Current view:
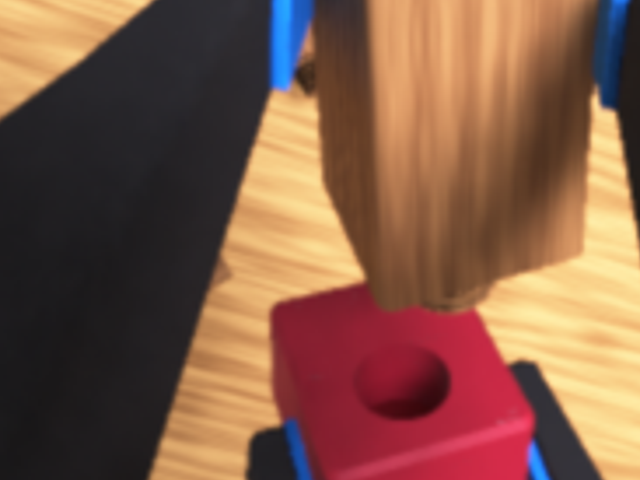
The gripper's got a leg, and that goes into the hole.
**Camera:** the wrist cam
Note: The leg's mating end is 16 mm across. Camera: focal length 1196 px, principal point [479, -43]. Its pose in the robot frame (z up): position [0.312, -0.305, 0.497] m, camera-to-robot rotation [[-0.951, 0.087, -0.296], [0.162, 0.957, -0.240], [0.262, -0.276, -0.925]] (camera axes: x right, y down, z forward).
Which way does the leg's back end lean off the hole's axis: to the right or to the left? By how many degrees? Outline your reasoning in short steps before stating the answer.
Tip at [448, 280]
50 mm back along its center line: [447, 23]
If it were straight, that would be at [468, 22]
The difference has a component of 20.7 px to the left
At about 6.91 px/mm, that's 20.7 / 6.91 = 3.0 mm
Its back end leans asin(3.0 / 50) = 3° that way, so its tip points to the right
Final answer: 3° left
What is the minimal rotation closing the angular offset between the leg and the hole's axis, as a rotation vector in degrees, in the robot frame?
[0, -2, -2]
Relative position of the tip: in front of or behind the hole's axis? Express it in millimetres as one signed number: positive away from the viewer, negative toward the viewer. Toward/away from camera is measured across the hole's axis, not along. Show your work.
Tip at [448, 280], hole at [402, 380]
Gap along the axis ≈ 24.0 mm
Pushed straight in, it lands at [441, 384]
Its miss has a component of 1.3 px toward the viewer
Scale that way ≈ 4.53 px/mm
Offset = 1.3 / 4.53 = 0.3 mm
Final answer: -0.3
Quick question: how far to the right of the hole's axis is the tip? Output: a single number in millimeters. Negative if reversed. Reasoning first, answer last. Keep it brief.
Tip at [448, 280], hole at [402, 380]
Gap along the axis ≈ 24.0 mm
Pushed straight in, it lands at [441, 384]
Its miss has a component of 38.5 px to the right
Scale that way ≈ 5.73 px/mm
Offset = 38.5 / 5.73 = 6.7 mm
Final answer: +6.7
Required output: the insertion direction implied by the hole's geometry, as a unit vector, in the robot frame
[0.00, 0.71, -0.70]
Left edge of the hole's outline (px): [353, 378]
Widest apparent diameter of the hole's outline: 98 px
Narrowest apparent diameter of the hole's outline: 77 px
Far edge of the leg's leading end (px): [450, 250]
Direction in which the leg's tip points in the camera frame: [-0.01, 0.87, 0.49]
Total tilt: 4°
